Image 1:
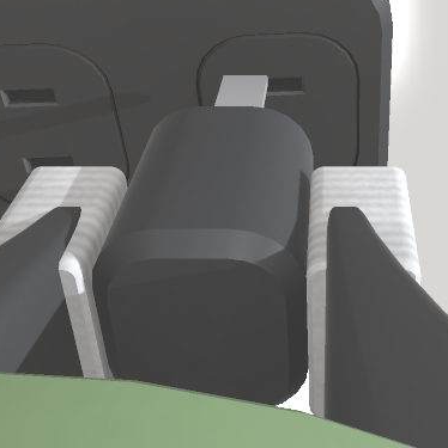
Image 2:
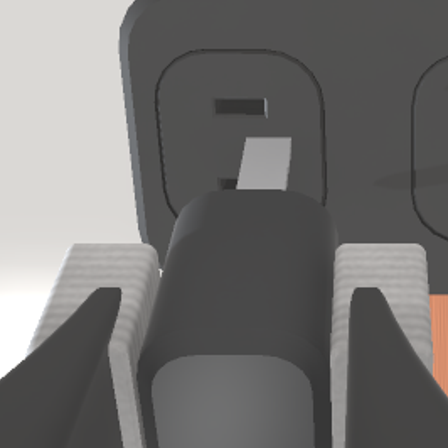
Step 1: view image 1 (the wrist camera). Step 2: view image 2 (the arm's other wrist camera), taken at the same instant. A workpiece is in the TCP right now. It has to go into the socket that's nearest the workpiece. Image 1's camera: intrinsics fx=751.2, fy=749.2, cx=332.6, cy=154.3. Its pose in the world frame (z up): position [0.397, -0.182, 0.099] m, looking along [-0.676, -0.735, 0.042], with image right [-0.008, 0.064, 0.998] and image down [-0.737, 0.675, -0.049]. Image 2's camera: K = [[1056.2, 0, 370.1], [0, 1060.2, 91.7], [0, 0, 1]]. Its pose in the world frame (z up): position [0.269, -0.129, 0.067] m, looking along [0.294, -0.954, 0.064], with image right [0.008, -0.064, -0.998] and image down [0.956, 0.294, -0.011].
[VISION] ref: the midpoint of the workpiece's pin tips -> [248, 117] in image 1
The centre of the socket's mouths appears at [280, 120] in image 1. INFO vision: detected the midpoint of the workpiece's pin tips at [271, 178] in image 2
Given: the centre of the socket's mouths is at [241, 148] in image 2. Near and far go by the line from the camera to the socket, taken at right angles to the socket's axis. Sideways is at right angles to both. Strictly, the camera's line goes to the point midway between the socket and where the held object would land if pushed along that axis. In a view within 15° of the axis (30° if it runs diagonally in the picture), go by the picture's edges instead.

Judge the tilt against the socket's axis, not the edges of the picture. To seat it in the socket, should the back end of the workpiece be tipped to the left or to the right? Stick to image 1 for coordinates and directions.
right
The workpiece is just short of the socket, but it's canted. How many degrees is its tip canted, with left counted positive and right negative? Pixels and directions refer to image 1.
-4°
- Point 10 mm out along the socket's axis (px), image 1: [281, 160]
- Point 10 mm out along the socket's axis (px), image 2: [229, 179]
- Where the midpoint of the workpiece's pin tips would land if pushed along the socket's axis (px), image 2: [274, 168]
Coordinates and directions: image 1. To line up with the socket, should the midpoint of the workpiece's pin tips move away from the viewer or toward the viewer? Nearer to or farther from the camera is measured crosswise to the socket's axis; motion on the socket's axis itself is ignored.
Away
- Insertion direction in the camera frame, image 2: [0.06, -0.38, 0.92]
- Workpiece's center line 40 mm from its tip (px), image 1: [211, 296]
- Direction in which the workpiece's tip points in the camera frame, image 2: [0.00, -0.49, 0.87]
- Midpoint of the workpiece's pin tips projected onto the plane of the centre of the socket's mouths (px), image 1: [249, 105]
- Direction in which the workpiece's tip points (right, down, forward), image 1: [0.00, -0.51, 0.86]
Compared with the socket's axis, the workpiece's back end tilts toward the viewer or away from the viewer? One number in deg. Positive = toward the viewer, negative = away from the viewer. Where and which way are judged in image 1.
7
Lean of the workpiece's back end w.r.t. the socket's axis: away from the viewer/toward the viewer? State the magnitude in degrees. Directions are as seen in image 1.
Toward, 7 deg
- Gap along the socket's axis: 3 mm
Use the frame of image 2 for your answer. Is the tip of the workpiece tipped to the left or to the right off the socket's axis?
Left
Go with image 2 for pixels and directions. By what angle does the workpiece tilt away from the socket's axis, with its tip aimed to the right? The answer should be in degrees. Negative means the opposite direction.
-6
